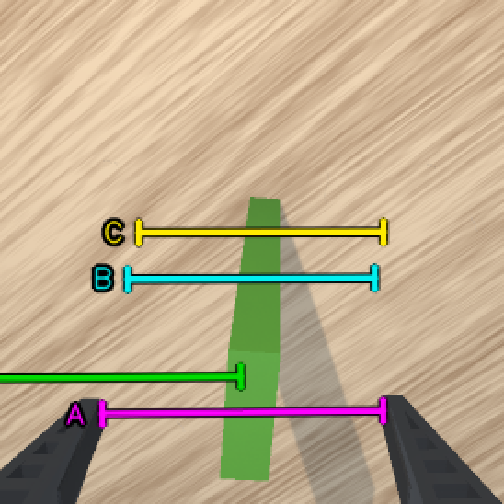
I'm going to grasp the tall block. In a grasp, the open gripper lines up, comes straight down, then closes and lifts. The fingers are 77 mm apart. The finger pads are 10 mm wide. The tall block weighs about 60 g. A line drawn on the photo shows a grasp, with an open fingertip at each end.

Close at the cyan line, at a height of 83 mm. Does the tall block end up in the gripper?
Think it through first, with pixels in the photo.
Open fingertips: (127, 279) and (374, 278)
Way in: clear.
The fingers overlap it by 35 mm from their tips.
Width at the pads: 13 mm
Once gripped, the pads press on it head-on.
Weight: about 60 g
Center of mass: (257, 306), 20 mm horizontally from the middle of where it's gripped
The pads can hold that.
Answer: Yes.
